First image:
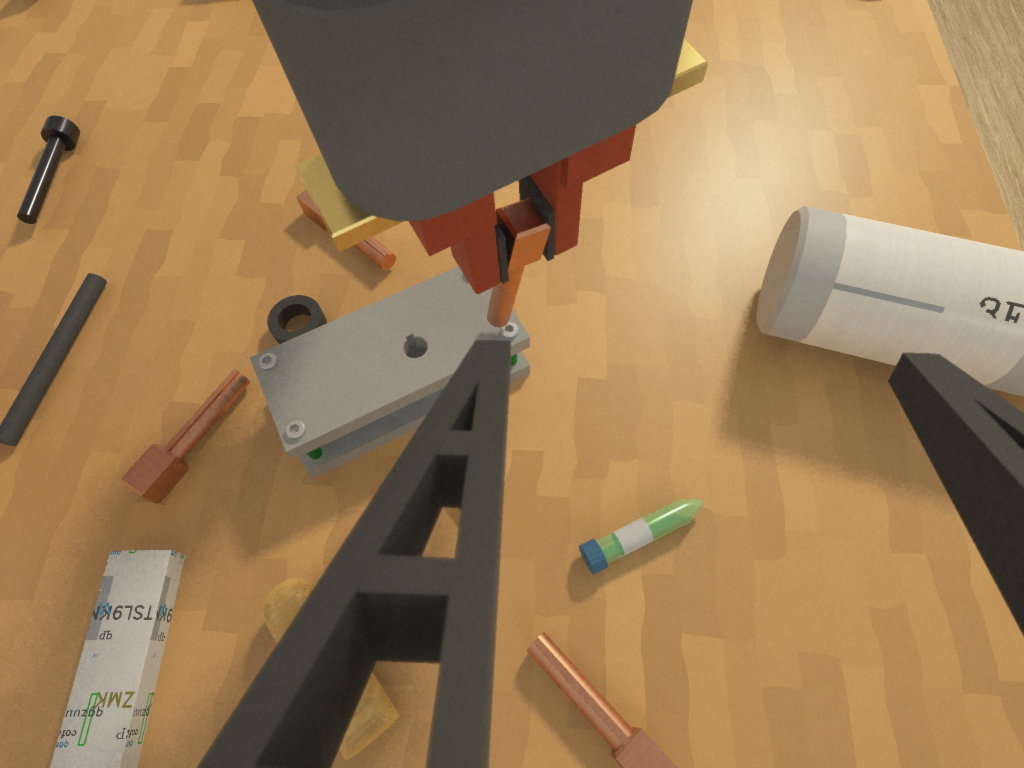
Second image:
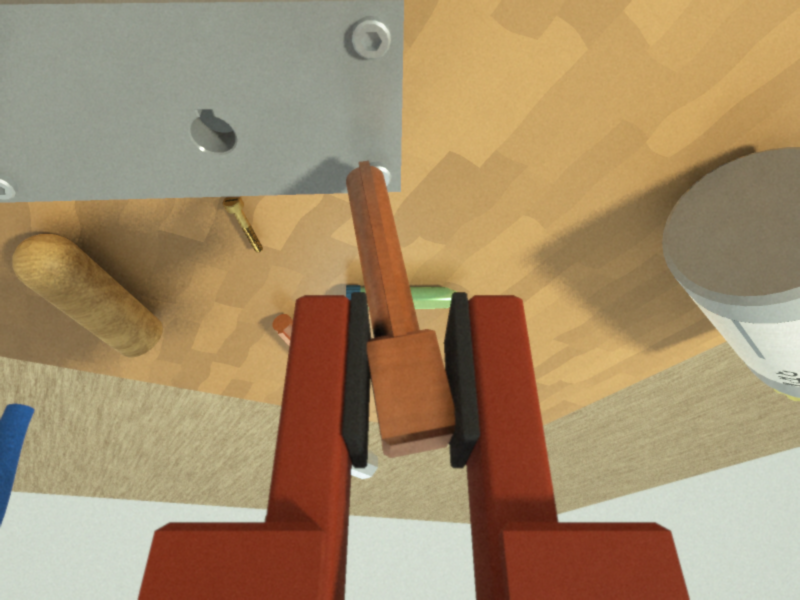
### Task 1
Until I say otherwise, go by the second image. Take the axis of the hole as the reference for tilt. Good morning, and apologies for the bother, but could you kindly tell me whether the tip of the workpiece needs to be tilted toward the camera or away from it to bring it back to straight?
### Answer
Away
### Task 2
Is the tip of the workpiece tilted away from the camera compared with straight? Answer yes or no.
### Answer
no
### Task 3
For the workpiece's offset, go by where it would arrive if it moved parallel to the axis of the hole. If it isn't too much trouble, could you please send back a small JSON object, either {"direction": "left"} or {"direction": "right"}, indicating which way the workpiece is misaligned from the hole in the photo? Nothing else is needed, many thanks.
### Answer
{"direction": "right"}
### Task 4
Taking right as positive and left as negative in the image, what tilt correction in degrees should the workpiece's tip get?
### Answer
9°
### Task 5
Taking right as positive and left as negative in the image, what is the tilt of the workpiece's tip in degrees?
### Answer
-9°
